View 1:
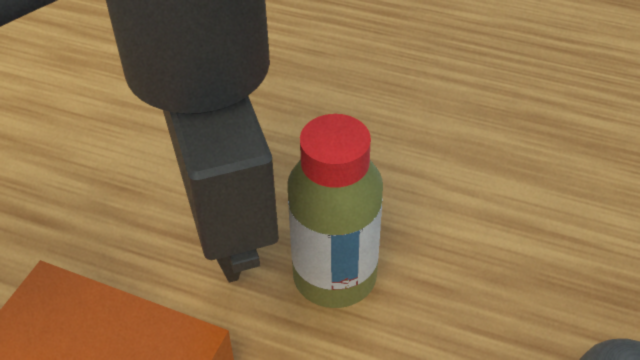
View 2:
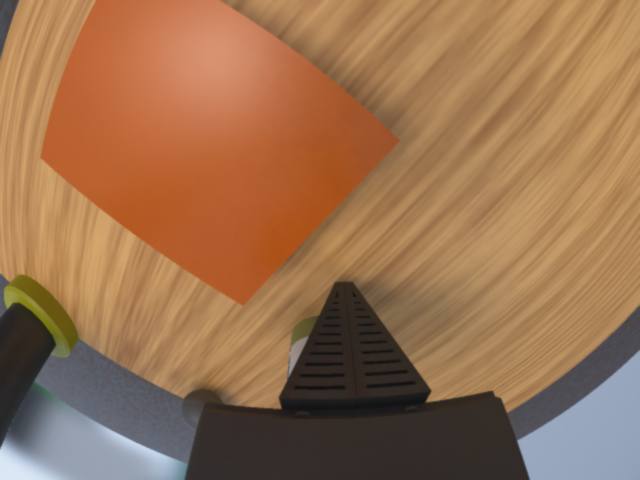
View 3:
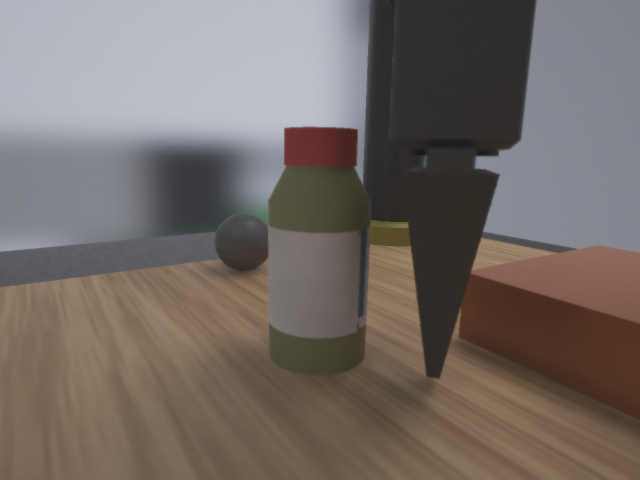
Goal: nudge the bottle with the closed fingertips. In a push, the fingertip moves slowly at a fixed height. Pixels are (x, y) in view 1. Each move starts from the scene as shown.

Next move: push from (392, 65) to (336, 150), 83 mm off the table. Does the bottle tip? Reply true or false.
true

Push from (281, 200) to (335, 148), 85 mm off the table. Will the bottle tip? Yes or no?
Yes
